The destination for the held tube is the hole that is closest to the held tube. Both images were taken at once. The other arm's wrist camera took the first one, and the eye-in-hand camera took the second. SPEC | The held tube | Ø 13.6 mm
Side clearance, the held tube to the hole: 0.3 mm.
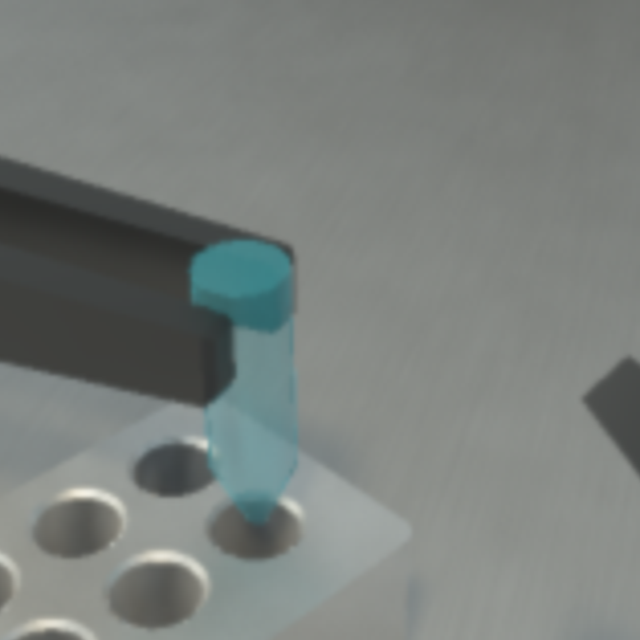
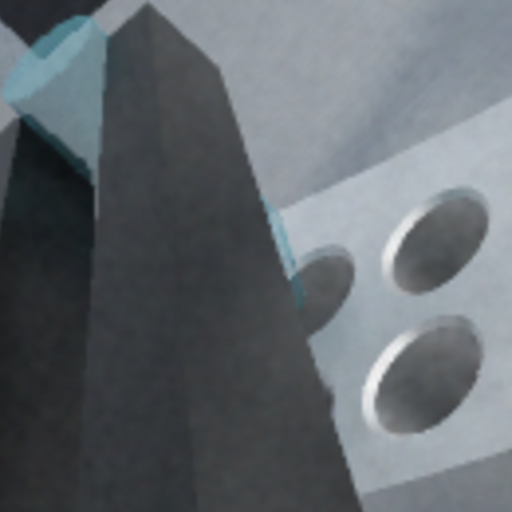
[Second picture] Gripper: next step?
Tilt the held tube's rear end 3° down in the image, pivoting on its leading end. Shift the held tube 1.7 mm up in the image. Then slide it straight in.
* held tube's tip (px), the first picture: [257, 516]
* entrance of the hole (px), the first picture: [255, 524]
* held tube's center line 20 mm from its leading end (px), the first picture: [251, 421]
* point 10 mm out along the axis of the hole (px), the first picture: [254, 477]
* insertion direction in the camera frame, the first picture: [0.00, 0.80, 0.60]
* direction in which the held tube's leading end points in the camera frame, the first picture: [0.02, 0.78, 0.63]
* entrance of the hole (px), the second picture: [305, 295]
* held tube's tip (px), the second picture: [295, 303]
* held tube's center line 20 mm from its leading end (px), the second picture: [198, 210]
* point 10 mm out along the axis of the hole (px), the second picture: [256, 252]
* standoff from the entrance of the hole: 0.2 mm
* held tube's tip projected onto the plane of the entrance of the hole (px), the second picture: [296, 304]
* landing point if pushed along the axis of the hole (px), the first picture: [257, 517]
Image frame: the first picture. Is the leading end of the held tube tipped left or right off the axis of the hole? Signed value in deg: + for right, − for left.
1
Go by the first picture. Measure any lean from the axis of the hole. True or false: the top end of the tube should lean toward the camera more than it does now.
False
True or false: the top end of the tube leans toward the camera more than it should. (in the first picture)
True
